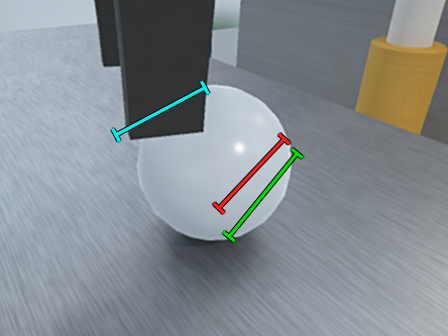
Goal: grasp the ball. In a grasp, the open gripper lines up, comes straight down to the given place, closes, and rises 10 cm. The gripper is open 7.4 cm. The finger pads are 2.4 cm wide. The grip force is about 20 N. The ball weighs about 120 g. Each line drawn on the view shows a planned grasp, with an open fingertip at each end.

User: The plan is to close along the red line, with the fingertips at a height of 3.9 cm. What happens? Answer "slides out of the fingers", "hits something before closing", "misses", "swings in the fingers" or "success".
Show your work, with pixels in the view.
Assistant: Open fingertips: (218, 208) and (284, 138)
Way in: clear.
The fingers overlap it by 3.1 cm from their tips.
Width at the pads: 6.8 cm
Once gripped, the pads press on it about 20° from head-on.
Weight: about 120 g
Center of mass: (213, 163), 2.2 cm horizontally from the middle of where it's gripped
The pads can hold that.
Answer: success
